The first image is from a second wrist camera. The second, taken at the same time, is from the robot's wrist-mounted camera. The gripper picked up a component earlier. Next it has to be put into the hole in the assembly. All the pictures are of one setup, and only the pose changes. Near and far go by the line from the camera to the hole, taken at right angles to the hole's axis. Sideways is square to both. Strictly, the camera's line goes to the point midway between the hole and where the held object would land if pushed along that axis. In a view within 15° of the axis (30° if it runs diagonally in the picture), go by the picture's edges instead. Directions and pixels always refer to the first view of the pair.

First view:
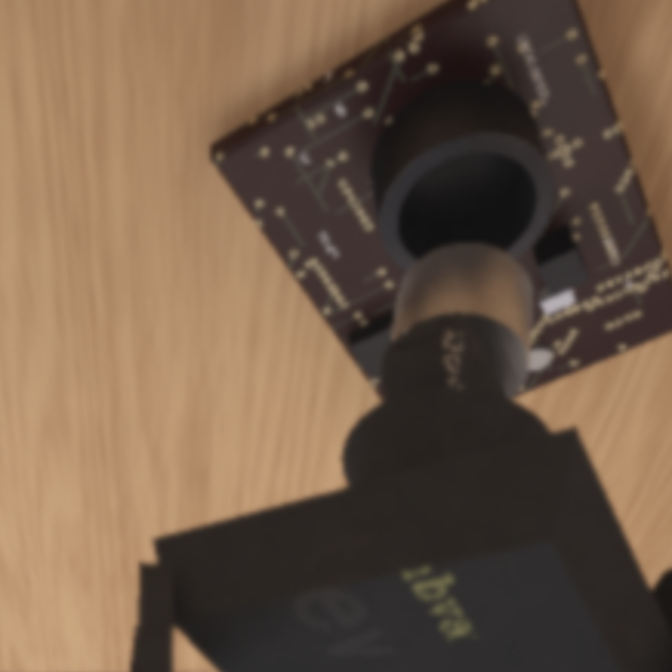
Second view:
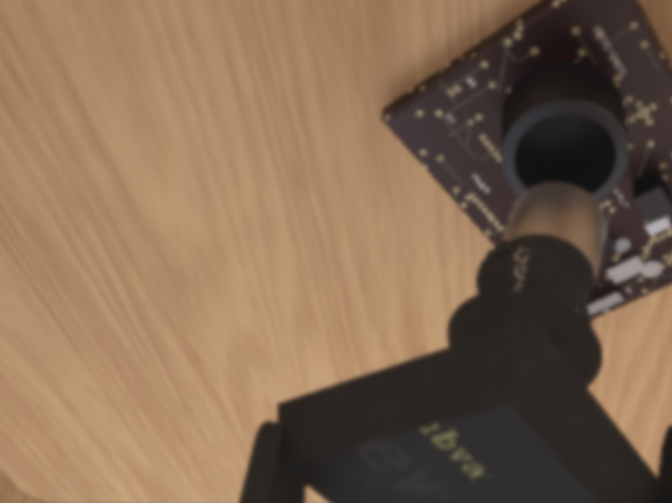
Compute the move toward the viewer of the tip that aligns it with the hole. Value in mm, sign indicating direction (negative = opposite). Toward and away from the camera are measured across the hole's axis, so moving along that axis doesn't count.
4

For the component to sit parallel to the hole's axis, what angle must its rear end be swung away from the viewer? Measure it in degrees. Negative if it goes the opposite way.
6

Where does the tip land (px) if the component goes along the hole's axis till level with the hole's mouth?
(451, 238)

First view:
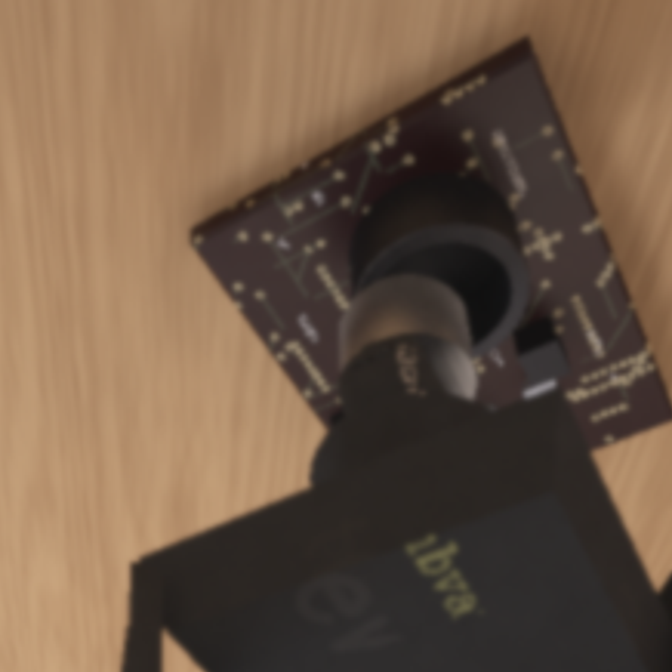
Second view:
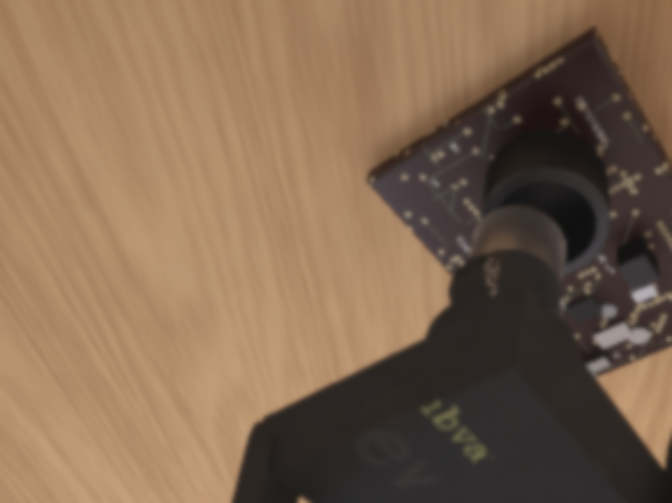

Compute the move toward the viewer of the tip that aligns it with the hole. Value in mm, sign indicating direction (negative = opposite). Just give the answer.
2

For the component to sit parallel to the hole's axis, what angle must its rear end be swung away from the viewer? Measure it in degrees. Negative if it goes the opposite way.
5

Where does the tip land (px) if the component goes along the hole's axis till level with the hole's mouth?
(401, 324)

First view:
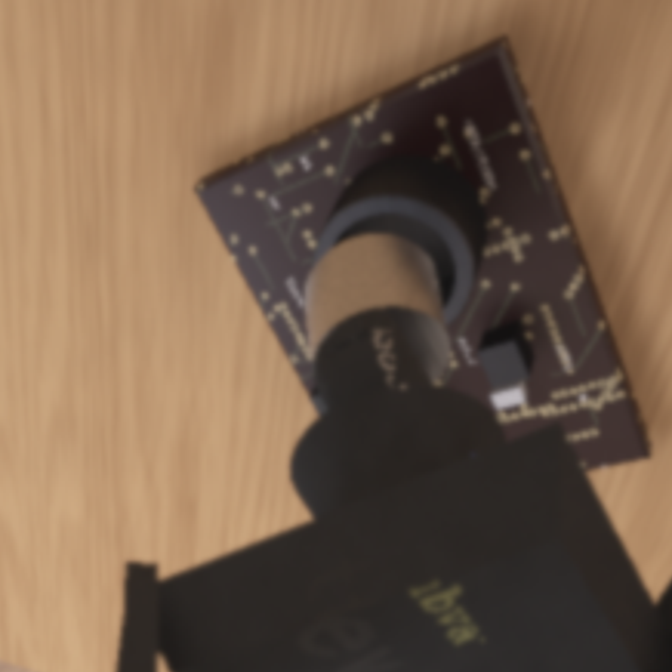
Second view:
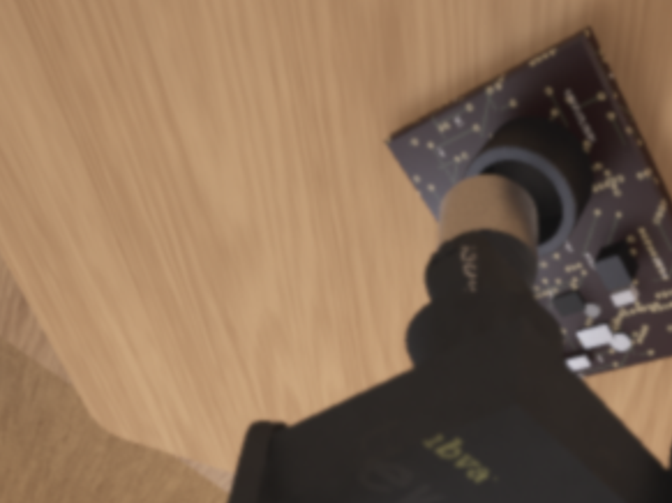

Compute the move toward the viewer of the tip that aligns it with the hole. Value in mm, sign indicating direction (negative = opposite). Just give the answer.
-6

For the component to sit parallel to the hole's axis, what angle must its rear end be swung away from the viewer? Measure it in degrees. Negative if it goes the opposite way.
-3

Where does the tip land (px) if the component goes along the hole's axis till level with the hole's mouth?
(389, 237)

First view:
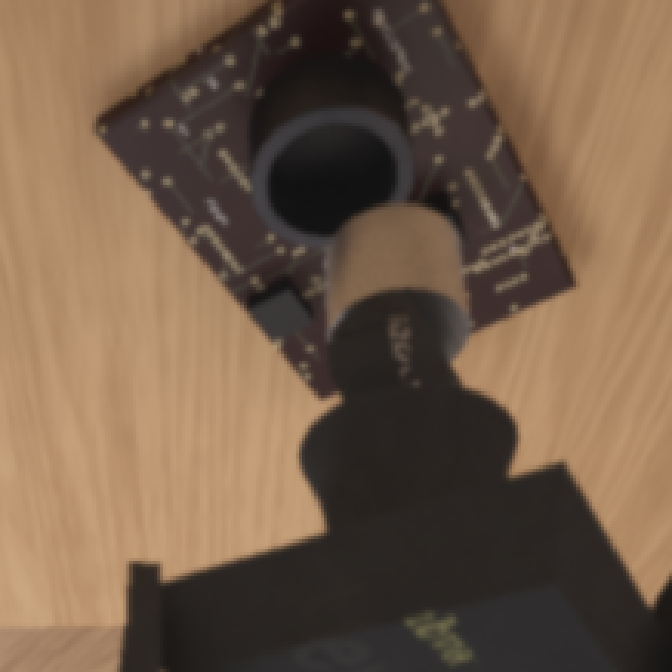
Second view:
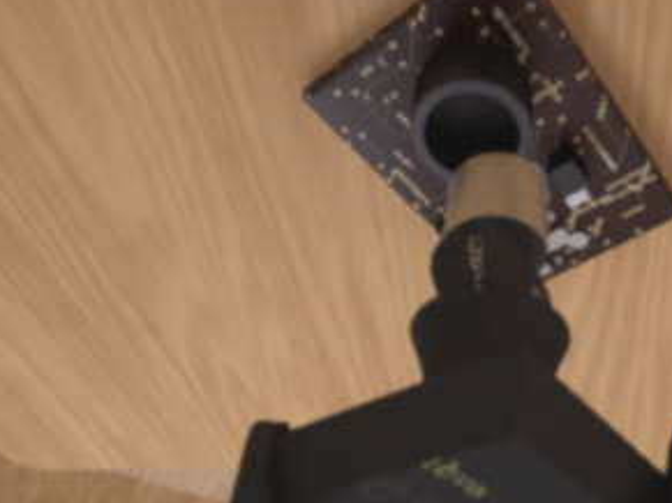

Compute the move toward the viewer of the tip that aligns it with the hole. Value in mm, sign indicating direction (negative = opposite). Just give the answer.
-4

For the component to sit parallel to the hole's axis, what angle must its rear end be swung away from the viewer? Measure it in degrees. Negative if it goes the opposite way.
-4

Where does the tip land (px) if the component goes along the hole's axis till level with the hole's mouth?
(377, 153)

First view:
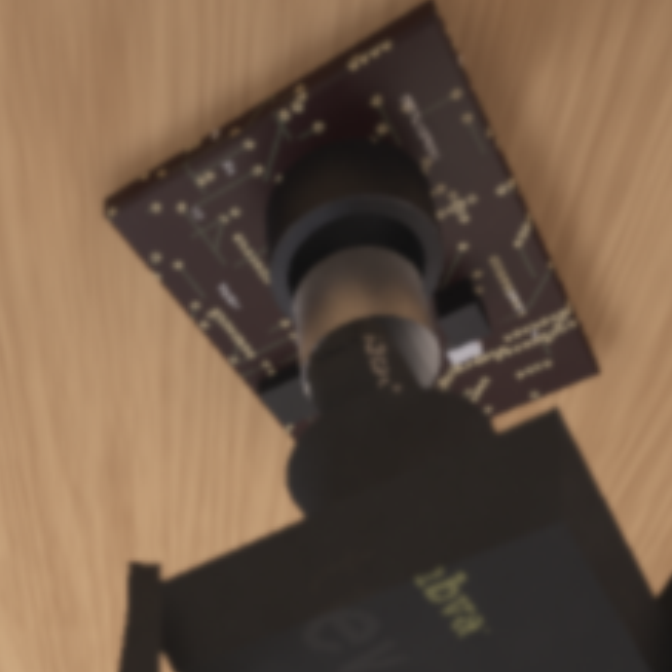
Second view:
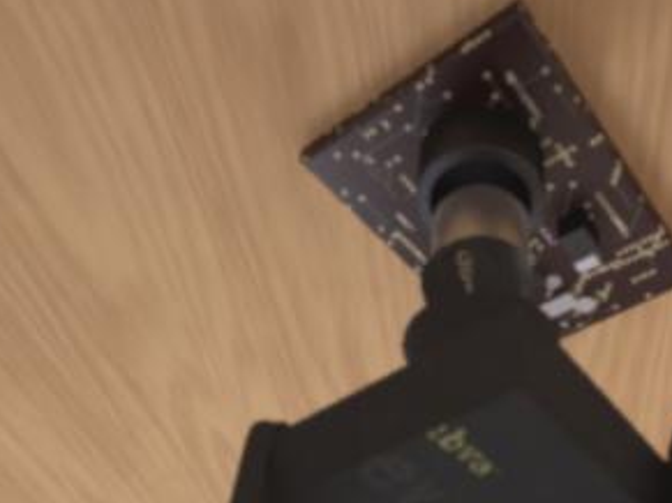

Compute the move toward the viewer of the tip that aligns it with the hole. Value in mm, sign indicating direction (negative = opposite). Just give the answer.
2

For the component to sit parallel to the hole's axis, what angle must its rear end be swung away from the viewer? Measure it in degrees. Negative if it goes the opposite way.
2

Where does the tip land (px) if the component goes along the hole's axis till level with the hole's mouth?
(354, 283)

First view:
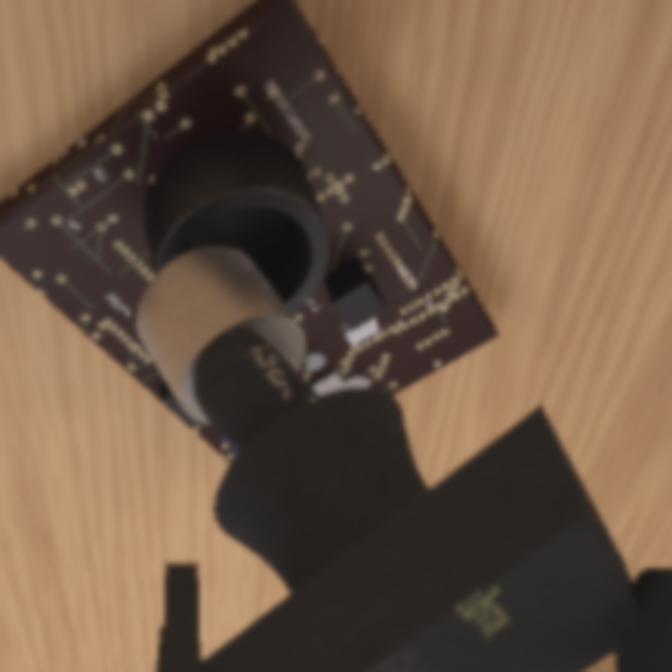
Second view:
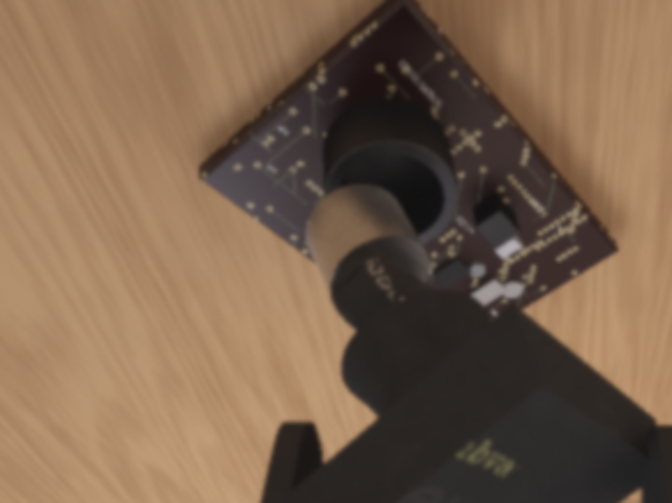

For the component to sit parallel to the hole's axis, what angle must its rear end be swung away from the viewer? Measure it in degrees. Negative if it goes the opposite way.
-5

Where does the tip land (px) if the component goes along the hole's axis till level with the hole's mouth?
(189, 278)
